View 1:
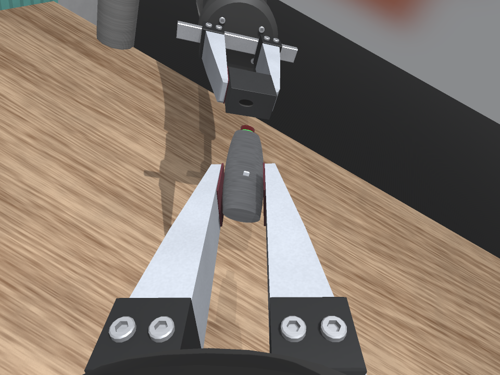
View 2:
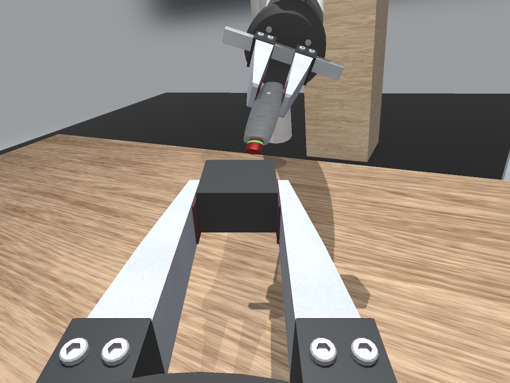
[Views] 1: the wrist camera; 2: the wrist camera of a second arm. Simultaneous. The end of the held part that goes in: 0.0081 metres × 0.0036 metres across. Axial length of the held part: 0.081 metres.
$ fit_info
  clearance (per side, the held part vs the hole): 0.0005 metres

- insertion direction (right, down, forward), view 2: [0.00, 0.52, -0.86]
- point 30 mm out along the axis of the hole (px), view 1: x=250, y=131
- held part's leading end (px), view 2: x=252, y=151

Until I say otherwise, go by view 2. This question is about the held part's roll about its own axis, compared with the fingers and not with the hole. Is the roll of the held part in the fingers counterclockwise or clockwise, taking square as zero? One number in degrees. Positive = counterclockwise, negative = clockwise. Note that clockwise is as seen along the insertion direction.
-15
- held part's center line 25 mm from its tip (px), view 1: x=246, y=147
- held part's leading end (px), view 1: x=247, y=128
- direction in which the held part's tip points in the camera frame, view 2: [-0.17, 0.66, -0.73]

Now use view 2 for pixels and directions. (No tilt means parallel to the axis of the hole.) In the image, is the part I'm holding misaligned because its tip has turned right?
No
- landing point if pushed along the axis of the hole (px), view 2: x=252, y=176
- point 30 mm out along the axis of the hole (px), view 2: x=249, y=150
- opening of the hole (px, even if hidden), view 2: x=248, y=177

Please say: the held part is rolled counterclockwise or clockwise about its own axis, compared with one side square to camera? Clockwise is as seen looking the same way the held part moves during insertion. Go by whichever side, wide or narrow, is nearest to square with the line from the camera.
clockwise

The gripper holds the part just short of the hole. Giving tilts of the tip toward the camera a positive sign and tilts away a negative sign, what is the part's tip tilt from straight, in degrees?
-11°

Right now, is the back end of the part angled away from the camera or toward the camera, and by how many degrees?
Toward the camera, 11 degrees
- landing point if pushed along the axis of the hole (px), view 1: x=243, y=102
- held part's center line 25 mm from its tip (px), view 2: x=260, y=127
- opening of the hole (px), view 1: x=246, y=103

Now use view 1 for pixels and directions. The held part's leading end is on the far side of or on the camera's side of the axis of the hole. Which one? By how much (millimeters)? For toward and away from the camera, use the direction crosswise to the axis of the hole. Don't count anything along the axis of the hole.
0.7 mm to the camera's side

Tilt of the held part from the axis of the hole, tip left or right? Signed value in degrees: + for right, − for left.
5
